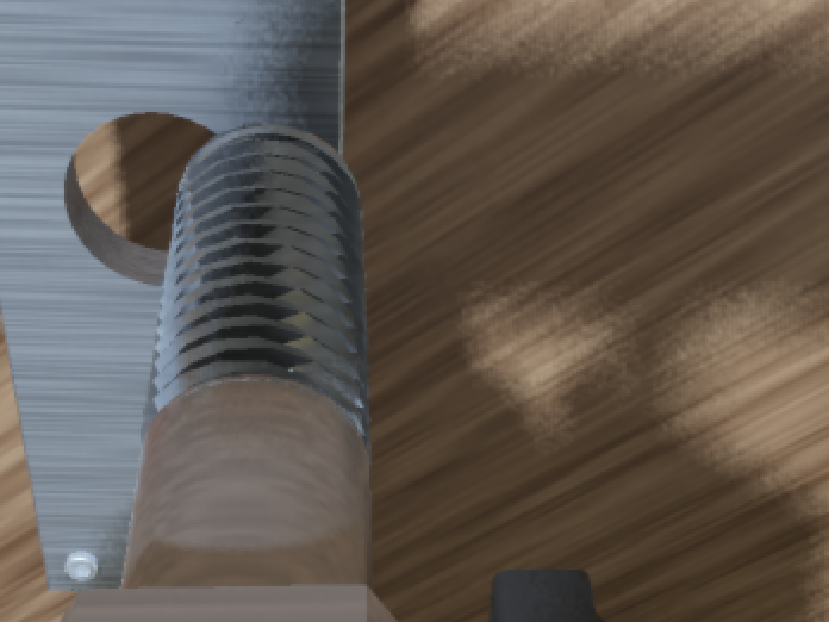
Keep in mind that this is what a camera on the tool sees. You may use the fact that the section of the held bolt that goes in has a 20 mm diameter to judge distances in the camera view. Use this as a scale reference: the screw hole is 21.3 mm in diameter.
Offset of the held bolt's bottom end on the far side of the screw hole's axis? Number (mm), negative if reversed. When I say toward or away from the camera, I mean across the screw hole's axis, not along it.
-6
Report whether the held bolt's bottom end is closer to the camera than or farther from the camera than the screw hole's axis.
closer
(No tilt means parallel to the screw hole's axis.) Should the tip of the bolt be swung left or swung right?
It should be swung right.
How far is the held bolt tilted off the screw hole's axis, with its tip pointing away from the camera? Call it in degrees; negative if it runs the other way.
-1
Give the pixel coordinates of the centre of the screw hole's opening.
[160, 203]
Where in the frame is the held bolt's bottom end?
[269, 205]
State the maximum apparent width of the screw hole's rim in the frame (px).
196 px
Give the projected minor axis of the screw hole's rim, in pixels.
169 px
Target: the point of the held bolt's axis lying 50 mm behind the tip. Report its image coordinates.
[251, 527]
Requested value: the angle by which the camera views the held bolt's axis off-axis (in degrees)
31°
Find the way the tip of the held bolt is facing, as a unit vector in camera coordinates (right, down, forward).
[-0.01, -0.71, 0.71]
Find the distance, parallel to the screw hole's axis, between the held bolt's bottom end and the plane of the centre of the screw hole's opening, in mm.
6 mm
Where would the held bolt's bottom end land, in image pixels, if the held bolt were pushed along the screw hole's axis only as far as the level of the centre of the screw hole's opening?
[273, 175]
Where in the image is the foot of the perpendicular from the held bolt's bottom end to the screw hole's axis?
[154, 233]
